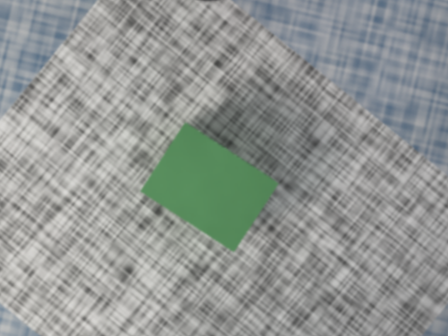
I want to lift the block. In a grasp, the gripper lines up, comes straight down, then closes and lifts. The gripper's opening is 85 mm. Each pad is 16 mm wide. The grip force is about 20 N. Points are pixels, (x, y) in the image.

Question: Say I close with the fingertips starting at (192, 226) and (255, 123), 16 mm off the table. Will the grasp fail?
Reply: No.
